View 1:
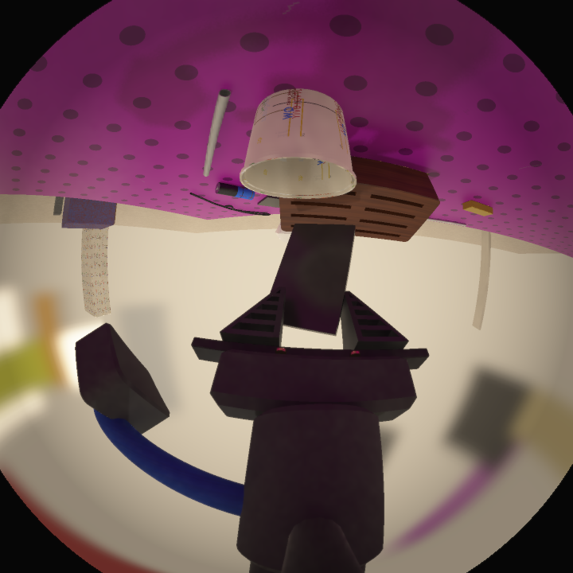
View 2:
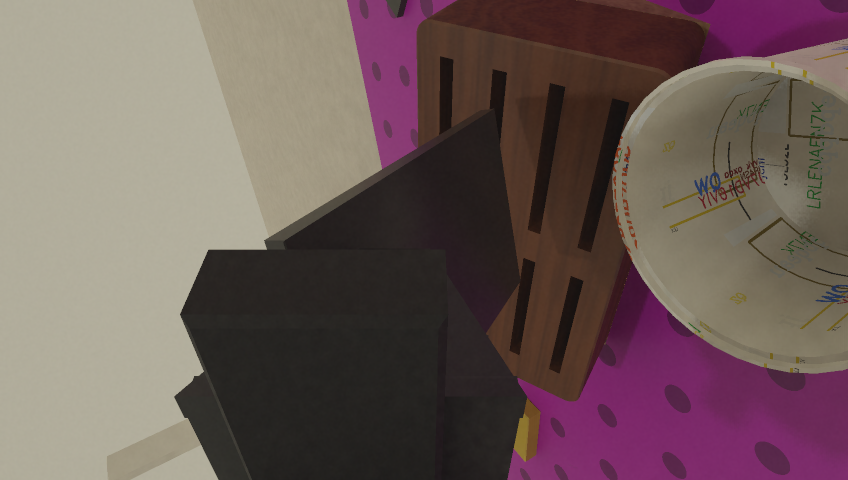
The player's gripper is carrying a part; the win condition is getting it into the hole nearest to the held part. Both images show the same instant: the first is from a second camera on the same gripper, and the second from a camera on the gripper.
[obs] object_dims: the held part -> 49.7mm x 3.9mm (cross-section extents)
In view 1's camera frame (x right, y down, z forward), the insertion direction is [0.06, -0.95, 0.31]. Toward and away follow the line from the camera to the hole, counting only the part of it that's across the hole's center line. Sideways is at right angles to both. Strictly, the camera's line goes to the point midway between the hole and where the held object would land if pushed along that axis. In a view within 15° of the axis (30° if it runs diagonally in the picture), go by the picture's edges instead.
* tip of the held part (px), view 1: [324, 225]
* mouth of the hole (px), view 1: [321, 204]
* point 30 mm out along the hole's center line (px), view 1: [322, 234]
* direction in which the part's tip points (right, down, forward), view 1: [0.29, -0.88, 0.37]
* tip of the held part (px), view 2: [501, 199]
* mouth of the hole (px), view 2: [544, 166]
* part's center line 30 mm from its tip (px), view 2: [458, 244]
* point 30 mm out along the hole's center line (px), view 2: [498, 223]
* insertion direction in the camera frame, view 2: [0.52, -0.57, 0.64]
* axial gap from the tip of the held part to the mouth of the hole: 18.0 mm
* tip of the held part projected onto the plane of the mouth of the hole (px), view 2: [528, 167]
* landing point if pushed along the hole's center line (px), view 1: [323, 208]
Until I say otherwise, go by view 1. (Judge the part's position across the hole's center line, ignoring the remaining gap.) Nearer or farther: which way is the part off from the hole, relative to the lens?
Farther
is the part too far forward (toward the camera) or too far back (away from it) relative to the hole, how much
too far back, 5.1 mm
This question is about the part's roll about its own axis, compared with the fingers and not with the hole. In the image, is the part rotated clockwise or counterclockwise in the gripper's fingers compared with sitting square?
counterclockwise
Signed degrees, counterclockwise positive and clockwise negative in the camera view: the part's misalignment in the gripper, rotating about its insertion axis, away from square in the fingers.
19°
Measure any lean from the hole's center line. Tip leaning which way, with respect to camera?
Away from the camera.
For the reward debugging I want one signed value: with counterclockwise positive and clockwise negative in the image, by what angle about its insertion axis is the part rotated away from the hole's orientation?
19°
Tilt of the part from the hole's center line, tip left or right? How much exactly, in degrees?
right, 12°
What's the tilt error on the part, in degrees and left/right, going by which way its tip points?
12° right
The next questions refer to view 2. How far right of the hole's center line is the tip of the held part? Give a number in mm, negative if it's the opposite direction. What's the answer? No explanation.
-3.3
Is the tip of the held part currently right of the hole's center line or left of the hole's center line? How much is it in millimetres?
left, 3.3 mm
